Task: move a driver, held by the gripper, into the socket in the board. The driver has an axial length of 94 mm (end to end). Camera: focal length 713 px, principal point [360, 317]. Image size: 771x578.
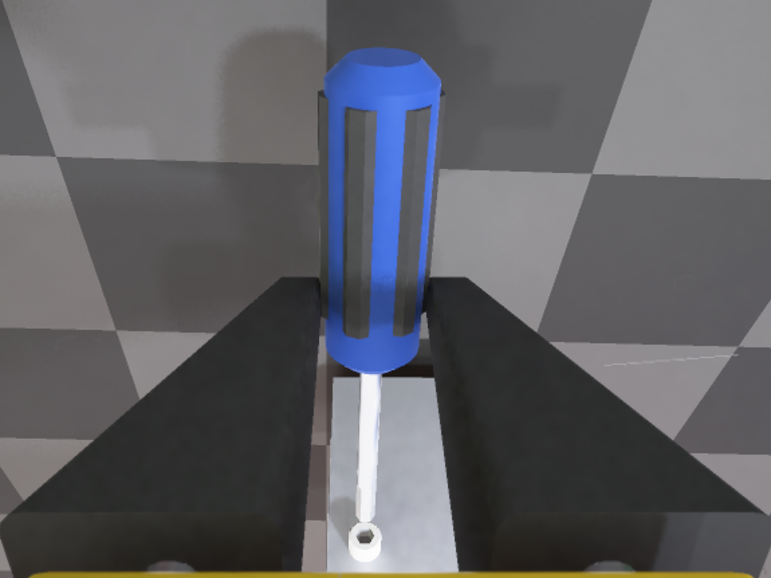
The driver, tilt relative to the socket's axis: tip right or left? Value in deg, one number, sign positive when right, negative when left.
-1
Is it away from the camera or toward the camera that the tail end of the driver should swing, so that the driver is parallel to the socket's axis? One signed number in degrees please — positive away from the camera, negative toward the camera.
-15
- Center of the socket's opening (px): [364, 535]
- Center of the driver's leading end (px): [365, 516]
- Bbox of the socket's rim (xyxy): [355, 527, 374, 543]
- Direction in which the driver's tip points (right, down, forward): [-0.02, 0.83, 0.55]
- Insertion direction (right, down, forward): [0.00, 0.66, 0.75]
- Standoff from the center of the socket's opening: 10.8 mm
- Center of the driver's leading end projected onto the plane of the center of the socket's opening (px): [364, 537]
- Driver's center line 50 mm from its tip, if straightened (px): [366, 375]
